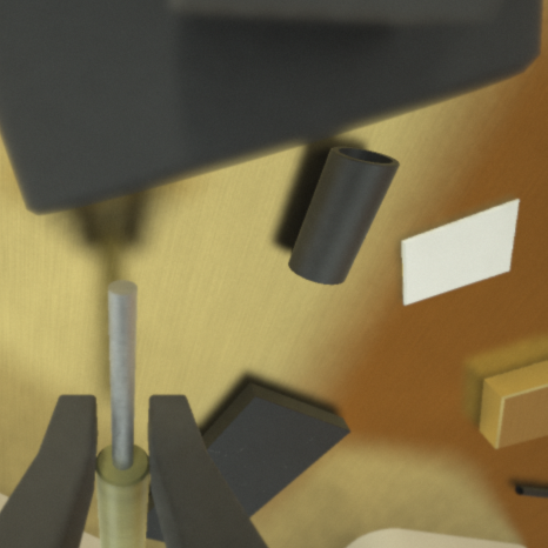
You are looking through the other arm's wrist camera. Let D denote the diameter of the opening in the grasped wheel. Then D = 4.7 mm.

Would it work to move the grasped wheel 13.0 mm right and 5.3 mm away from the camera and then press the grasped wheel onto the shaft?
Not yet. That move goes the wrong way. Swing the grasped wheel's tail end 18° right and 15° towards the camera, pivoting on its leading end. Move the grasped wheel 13.0 mm left and 5.3 mm away from the camera. Then guide it straight on.
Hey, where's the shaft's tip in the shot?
[122, 287]
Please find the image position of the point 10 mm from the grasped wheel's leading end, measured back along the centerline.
[221, 42]
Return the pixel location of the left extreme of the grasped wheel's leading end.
[39, 211]
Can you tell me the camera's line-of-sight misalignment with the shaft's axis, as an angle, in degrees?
59°
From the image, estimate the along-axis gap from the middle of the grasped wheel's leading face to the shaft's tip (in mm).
20.5 mm
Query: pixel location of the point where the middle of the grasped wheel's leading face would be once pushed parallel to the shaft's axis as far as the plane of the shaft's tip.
[214, 313]
